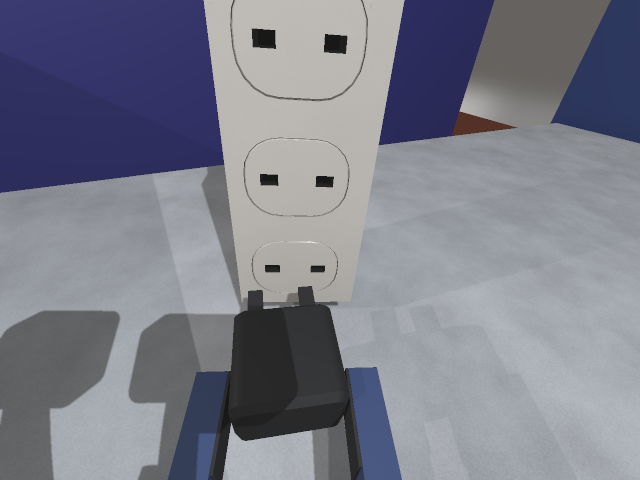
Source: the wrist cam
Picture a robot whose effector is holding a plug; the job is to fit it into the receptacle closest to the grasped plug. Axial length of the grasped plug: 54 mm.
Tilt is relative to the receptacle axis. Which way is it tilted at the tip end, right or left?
left
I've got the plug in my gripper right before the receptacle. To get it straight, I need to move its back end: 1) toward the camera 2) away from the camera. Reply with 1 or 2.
1
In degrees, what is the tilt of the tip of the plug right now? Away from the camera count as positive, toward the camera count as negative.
-5°
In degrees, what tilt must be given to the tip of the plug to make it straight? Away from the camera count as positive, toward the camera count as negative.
+5°
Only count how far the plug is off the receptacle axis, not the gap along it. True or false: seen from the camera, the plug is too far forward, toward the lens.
False
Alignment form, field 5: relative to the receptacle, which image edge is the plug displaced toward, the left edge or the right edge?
Left edge
